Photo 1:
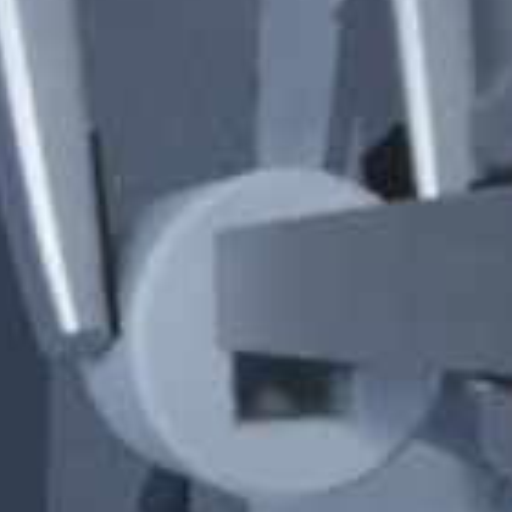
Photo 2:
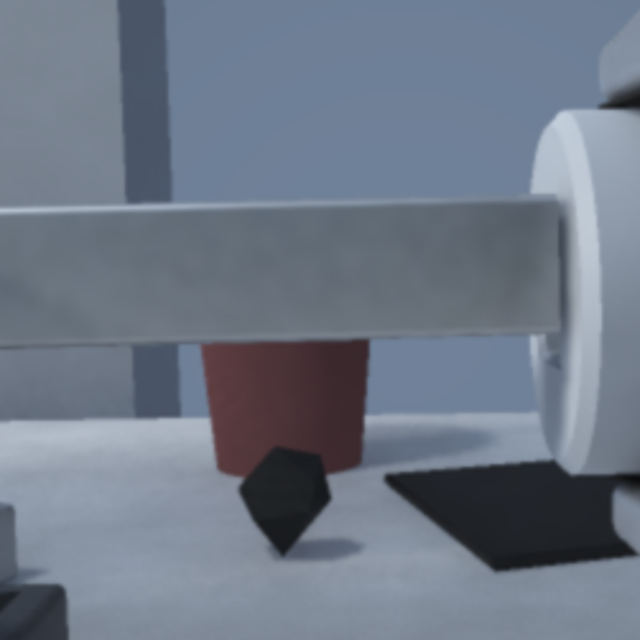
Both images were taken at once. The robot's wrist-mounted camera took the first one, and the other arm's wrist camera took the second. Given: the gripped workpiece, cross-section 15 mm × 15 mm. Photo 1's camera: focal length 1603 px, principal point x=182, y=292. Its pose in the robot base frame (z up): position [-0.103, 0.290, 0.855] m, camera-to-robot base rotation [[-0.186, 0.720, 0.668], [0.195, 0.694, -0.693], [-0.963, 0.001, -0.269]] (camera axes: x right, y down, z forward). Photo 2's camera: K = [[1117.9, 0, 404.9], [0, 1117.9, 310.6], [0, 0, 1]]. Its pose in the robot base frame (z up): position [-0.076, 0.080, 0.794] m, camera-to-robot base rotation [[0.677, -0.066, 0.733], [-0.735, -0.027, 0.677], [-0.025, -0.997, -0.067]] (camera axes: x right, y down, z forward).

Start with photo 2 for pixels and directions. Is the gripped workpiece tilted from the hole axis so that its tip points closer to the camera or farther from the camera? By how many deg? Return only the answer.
0 degrees
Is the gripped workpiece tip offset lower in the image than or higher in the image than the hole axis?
Higher
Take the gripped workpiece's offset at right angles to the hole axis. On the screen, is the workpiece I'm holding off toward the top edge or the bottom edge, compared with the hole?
top
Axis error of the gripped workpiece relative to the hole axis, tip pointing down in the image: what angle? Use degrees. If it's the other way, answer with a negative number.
0
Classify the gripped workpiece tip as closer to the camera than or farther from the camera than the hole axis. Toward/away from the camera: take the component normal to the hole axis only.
Closer
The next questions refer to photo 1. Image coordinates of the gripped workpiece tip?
x=272, y=288
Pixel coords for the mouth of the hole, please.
x=296, y=359
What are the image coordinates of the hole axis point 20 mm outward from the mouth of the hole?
x=355, y=364
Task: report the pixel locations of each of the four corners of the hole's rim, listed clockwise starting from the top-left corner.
x=235, y=299, x=352, y=295, x=355, y=417, x=239, y=423
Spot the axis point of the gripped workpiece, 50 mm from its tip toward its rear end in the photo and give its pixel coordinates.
x=443, y=282
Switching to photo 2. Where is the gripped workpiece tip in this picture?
x=548, y=264
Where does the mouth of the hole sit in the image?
x=546, y=291
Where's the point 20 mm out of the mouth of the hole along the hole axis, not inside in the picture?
x=381, y=296
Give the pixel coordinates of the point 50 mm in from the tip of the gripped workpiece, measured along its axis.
x=100, y=275
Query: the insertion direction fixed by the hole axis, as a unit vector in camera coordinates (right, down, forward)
[1.00, -0.03, 0.03]
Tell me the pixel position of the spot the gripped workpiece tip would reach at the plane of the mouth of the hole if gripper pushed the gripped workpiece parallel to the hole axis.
x=558, y=264
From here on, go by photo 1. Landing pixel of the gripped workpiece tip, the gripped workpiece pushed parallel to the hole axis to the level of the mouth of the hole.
x=269, y=288
